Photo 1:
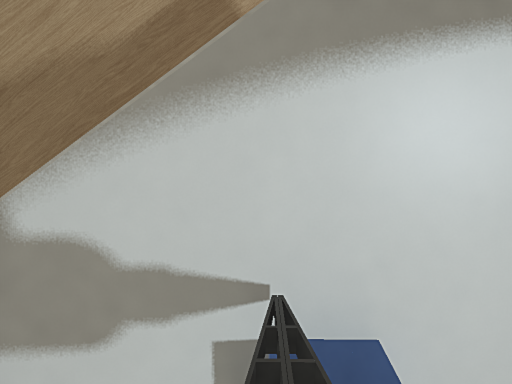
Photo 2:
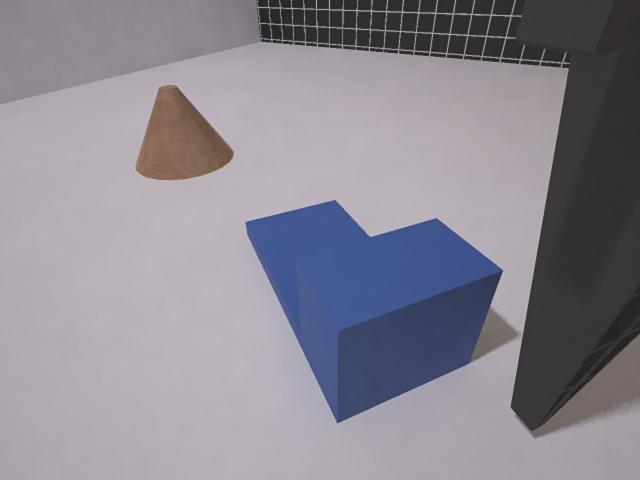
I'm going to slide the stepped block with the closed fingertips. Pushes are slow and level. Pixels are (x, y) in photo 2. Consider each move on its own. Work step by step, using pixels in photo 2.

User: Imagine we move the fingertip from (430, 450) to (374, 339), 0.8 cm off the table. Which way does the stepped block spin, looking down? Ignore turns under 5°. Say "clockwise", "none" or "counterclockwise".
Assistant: Center of mass: (360, 291)
The line of the push goes through the center of mass.
That leaves almost no lever to turn it.
Answer: none

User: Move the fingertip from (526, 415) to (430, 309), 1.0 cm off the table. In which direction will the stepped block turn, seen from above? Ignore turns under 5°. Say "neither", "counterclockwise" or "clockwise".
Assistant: Center of mass: (360, 291)
Looking along the push, its line passes 2.6 cm right of the center of mass.
Pushing on the right turns it counterclockwise.
Answer: counterclockwise

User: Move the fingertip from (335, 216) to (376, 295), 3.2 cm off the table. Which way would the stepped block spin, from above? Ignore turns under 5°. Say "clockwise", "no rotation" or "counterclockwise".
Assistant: Center of mass: (360, 291)
The line of the push goes through the center of mass.
That leaves almost no lever to turn it.
Answer: no rotation
